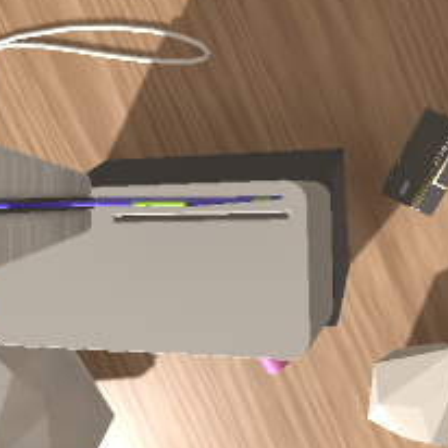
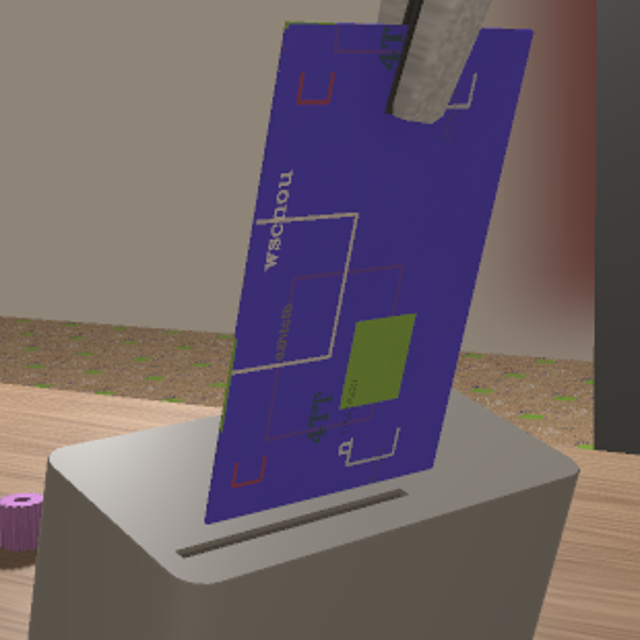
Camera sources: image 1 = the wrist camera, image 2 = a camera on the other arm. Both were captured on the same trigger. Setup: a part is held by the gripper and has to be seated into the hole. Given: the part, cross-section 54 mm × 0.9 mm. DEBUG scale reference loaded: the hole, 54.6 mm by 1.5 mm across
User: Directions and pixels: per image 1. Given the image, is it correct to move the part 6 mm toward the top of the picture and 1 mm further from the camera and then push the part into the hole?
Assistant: No. That move goes the wrong way. Shift the part 6 mm toward the bottom of the picture and 1 mm further from the camera. Then guide it straight in.
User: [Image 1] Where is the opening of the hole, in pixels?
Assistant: [197, 216]
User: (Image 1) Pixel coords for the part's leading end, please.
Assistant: [189, 198]
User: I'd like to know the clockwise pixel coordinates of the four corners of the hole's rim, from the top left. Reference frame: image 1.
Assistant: [116, 215], [284, 212], [285, 217], [117, 220]
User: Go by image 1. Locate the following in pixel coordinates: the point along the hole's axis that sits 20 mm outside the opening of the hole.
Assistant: [175, 219]
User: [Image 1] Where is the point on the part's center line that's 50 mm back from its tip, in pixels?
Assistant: [119, 201]
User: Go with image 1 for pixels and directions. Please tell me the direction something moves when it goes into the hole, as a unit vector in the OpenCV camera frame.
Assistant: [0.34, -0.03, 0.94]
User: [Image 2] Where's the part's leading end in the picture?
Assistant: [325, 494]
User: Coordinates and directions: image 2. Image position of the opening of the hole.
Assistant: [299, 520]
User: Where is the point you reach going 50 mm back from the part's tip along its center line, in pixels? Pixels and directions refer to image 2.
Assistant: [376, 238]
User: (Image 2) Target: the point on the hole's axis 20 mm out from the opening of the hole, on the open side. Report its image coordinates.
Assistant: [317, 427]
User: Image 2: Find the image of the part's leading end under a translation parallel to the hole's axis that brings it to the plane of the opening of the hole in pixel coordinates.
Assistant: [317, 536]
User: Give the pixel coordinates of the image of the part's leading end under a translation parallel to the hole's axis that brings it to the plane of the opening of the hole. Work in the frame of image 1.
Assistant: [198, 197]
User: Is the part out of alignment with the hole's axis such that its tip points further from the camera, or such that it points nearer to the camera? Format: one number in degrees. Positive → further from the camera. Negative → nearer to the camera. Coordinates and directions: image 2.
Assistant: 0
